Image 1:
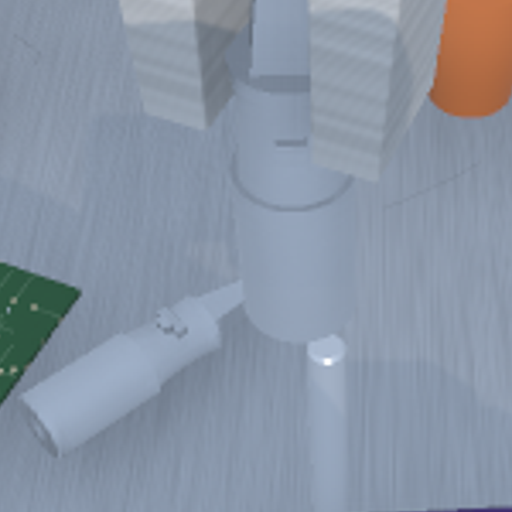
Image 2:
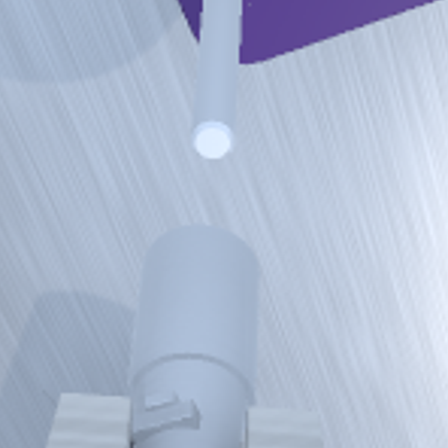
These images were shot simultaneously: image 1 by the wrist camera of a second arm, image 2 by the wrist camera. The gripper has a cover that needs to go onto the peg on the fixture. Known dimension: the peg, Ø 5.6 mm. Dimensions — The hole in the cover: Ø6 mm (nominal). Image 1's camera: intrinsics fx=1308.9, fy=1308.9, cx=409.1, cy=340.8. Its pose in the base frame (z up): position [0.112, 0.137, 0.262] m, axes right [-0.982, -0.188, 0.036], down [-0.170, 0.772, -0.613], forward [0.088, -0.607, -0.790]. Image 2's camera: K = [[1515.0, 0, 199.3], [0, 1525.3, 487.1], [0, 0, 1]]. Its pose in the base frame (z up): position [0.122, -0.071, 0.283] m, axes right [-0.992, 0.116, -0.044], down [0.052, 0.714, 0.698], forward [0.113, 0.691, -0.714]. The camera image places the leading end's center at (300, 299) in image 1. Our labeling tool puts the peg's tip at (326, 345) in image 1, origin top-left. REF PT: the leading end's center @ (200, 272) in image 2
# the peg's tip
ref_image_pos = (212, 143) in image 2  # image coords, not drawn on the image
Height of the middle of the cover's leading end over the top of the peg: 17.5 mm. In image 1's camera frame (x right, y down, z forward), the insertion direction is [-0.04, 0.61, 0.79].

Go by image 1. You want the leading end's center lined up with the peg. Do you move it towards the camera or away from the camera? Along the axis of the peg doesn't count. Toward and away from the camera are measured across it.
away
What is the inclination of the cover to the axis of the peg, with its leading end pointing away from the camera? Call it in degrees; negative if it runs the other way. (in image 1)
0
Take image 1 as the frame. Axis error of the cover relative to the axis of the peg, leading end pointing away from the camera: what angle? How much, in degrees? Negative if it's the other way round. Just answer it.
0
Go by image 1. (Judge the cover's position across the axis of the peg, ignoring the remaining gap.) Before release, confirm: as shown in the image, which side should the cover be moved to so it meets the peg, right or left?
Right
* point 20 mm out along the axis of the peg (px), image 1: (324, 249)
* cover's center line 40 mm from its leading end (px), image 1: (286, 48)
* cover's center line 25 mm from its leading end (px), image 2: (189, 412)
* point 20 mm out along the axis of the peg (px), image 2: (205, 237)
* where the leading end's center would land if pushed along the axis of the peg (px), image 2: (206, 190)
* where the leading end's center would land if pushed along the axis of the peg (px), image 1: (304, 381)
